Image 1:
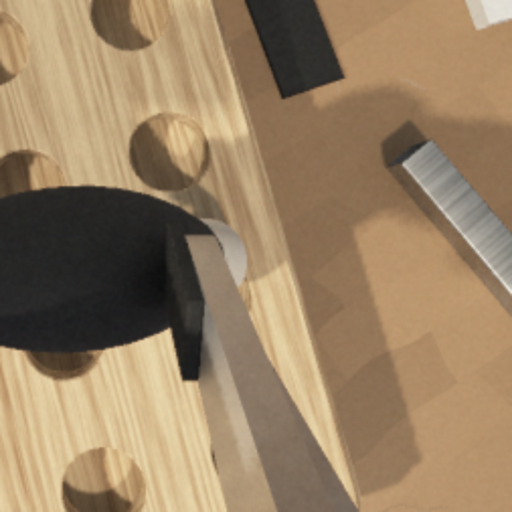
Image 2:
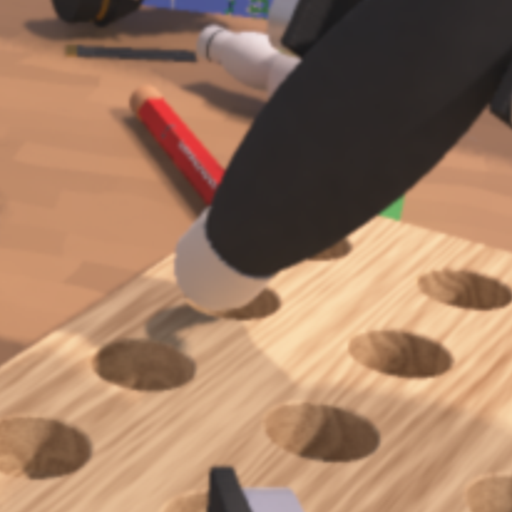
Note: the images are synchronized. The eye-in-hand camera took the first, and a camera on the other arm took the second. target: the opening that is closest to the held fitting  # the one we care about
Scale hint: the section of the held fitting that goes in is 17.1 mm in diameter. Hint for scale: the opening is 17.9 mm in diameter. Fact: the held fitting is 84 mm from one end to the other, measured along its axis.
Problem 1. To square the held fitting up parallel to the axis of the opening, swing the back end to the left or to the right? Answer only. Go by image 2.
left
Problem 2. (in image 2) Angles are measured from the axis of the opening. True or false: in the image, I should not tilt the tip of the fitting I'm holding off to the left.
True
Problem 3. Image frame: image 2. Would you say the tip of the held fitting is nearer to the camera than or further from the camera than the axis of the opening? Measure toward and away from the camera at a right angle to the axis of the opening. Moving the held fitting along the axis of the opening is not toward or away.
nearer
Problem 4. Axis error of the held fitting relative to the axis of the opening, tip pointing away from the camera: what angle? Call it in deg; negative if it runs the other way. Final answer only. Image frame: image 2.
24
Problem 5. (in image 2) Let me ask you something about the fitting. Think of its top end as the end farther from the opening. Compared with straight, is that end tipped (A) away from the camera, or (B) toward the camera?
B
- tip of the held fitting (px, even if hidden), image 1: (215, 259)
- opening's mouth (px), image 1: (211, 297)
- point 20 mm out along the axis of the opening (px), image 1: (230, 304)
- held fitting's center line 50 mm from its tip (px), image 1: (89, 266)
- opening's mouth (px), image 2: (232, 297)
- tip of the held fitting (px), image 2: (205, 279)
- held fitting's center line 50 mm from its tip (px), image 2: (369, 110)
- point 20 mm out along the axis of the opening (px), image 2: (245, 199)
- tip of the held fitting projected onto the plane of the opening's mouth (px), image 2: (201, 308)
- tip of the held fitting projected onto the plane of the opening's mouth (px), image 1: (210, 258)
